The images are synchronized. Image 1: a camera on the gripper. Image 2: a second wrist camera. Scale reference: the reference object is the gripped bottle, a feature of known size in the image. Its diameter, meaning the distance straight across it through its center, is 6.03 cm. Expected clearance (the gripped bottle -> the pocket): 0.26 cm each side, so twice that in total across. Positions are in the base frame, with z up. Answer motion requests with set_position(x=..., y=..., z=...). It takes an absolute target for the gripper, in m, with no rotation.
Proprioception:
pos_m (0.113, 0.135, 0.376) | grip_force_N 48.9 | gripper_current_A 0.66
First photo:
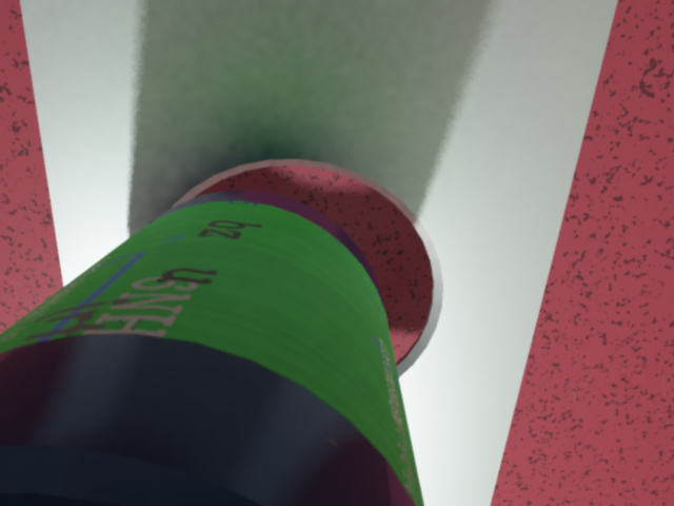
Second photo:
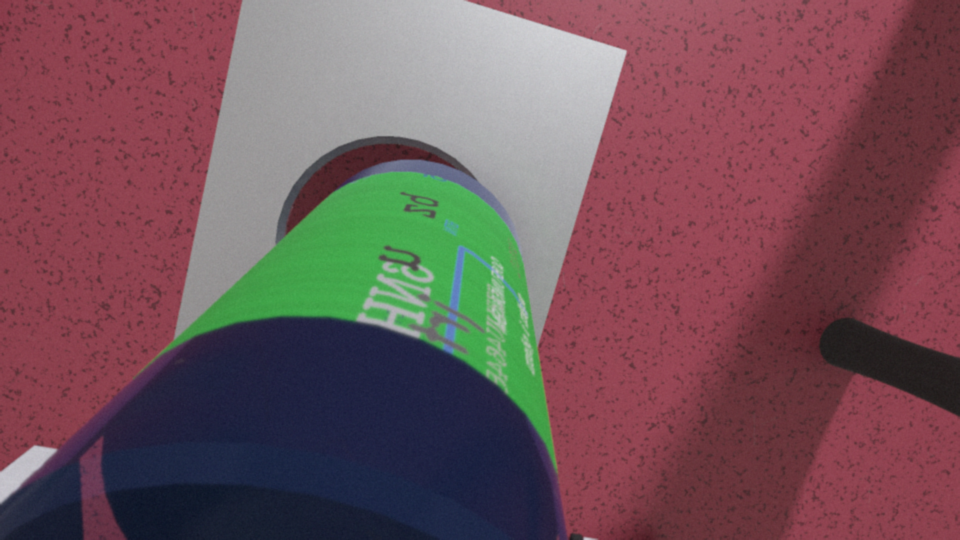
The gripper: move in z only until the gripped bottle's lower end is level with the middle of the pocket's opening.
set_position(x=0.113, y=0.135, z=0.365)
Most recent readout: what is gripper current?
0.66 A
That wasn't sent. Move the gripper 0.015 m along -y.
set_position(x=0.113, y=0.120, z=0.376)
